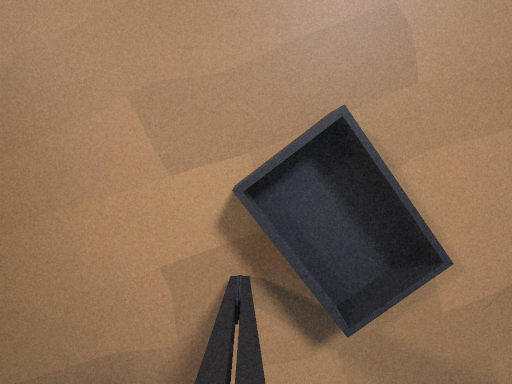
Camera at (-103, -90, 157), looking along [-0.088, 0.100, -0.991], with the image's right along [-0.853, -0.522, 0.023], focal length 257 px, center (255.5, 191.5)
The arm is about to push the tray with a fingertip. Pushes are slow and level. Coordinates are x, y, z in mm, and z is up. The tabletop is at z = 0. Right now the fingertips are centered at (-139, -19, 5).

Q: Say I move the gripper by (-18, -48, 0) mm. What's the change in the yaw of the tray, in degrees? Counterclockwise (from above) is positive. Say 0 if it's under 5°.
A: 0

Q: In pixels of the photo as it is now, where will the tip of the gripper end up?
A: (305, 236)
